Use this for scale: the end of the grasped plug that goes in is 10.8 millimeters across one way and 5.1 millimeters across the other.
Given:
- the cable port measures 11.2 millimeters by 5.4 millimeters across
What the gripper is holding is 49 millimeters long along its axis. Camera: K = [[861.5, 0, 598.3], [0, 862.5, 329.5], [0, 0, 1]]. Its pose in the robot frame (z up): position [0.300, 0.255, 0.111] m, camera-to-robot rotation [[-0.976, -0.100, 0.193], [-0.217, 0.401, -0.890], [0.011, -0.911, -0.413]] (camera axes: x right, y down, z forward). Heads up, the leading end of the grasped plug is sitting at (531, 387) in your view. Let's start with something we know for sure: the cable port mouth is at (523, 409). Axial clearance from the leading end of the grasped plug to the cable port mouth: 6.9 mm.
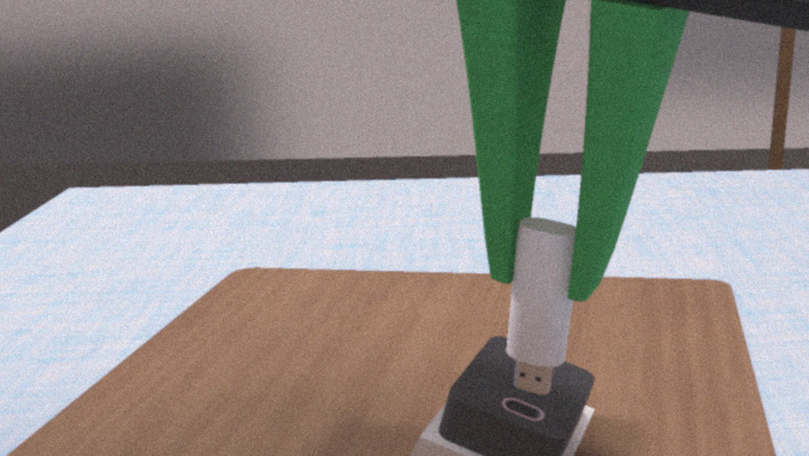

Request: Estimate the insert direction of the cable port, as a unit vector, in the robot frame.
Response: [0.30, 0.00, -0.95]
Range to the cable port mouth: 25.2 cm
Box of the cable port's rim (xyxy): [505, 399, 541, 418]

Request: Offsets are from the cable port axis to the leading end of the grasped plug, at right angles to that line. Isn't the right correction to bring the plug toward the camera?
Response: Yes

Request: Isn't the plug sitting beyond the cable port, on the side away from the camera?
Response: Yes

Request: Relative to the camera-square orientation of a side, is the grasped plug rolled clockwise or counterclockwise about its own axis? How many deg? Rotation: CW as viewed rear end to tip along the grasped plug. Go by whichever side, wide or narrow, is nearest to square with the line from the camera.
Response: Clockwise, 17°
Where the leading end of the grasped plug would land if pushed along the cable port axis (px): (525, 407)

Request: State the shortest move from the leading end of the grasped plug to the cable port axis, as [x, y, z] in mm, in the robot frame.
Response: [0.2, 1.5, 0.1]

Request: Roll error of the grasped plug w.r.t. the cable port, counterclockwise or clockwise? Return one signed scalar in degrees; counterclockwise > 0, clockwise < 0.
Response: -4
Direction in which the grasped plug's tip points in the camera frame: [-0.13, 0.89, 0.44]
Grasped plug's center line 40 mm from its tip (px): (546, 259)

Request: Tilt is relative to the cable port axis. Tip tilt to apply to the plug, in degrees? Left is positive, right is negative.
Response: +10°

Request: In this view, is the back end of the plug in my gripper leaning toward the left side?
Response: Yes
